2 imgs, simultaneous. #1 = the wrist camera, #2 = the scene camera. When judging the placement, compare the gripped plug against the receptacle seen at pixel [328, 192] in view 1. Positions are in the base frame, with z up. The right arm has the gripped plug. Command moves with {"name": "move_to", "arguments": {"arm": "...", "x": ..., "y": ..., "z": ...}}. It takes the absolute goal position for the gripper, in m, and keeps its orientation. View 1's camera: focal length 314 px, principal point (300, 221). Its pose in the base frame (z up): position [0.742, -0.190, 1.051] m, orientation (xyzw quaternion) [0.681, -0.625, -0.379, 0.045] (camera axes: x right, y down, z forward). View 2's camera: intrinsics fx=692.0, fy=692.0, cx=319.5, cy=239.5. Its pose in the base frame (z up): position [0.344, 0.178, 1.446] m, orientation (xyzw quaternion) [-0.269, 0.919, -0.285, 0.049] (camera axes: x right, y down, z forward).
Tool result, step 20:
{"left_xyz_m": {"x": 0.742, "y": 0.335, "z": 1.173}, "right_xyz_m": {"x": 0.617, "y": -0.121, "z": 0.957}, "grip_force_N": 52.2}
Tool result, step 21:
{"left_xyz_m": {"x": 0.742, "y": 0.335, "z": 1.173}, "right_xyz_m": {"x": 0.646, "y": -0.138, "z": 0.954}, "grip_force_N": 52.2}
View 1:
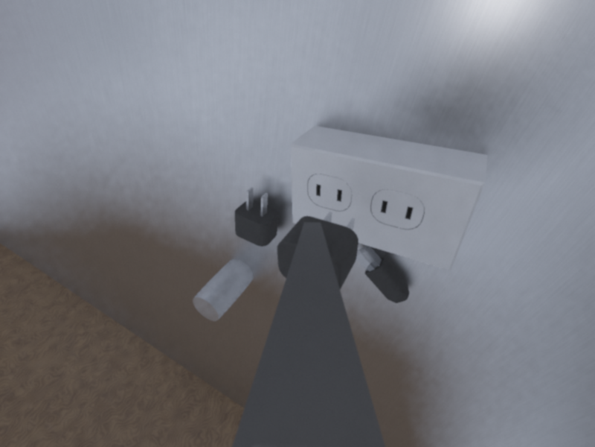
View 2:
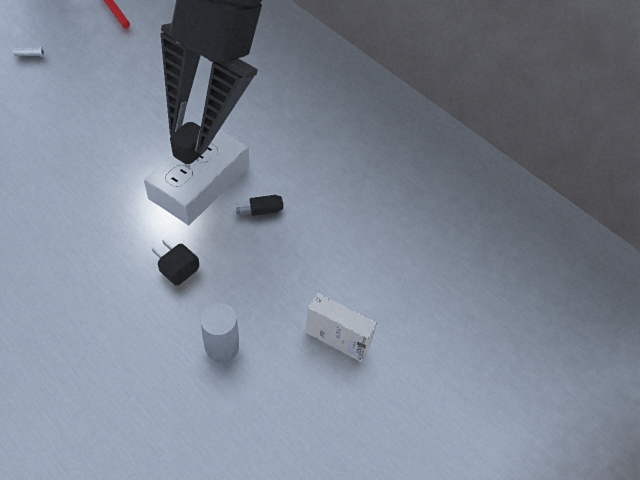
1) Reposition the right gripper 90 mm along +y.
{"name": "move_to", "arguments": {"arm": "right", "x": 0.646, "y": -0.048, "z": 0.954}}
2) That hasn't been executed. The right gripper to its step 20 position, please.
{"name": "move_to", "arguments": {"arm": "right", "x": 0.617, "y": -0.121, "z": 0.957}}
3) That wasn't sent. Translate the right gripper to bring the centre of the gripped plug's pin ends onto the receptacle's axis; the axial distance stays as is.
{"name": "move_to", "arguments": {"arm": "right", "x": 0.654, "y": -0.126, "z": 0.954}}
